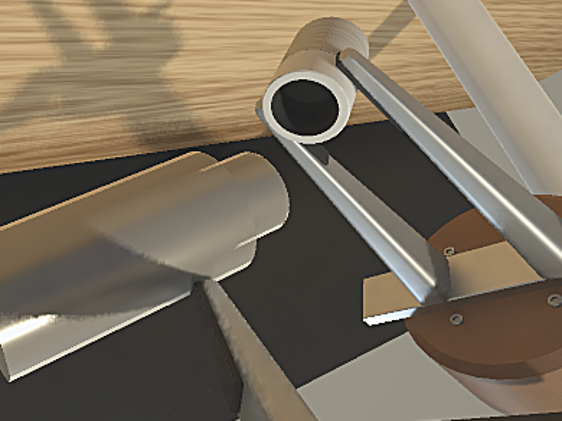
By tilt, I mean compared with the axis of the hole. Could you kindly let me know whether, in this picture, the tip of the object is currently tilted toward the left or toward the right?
The tip is tilted toward the right.
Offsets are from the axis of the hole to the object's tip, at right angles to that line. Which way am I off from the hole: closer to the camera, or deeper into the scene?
Closer to the camera.
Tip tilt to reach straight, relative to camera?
9° away from the camera.
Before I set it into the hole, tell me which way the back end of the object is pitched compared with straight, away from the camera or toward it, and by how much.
Away from the camera by 9°
